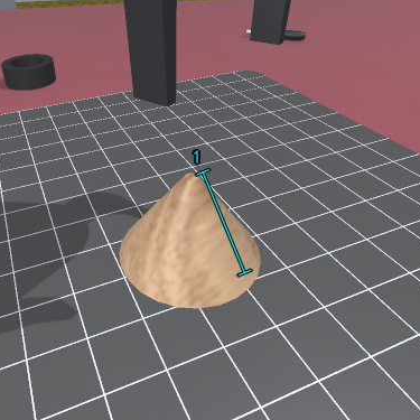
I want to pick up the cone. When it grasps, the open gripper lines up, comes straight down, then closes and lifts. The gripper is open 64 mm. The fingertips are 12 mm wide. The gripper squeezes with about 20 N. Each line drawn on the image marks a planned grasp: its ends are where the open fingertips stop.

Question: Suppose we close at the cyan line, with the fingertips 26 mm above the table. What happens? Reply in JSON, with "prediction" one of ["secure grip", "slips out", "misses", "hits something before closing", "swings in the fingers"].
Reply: {"prediction": "slips out"}
